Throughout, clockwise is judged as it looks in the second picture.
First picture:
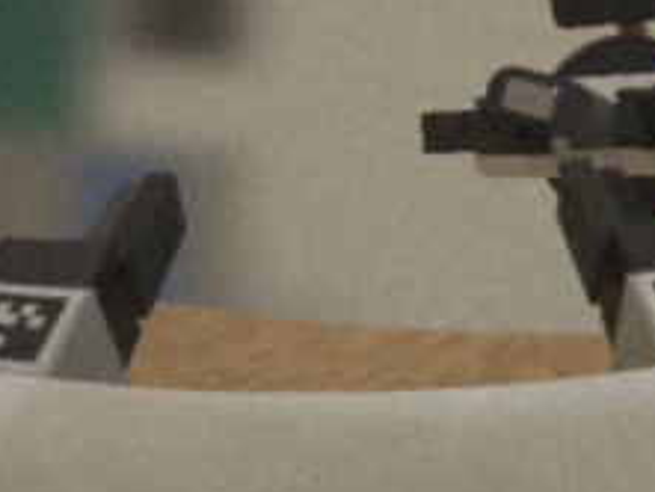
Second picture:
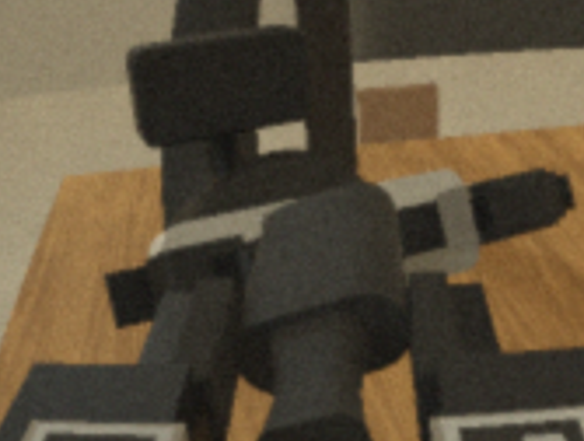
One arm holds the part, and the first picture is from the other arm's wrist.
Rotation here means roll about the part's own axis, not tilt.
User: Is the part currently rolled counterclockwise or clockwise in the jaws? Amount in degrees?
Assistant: Counterclockwise, 17°
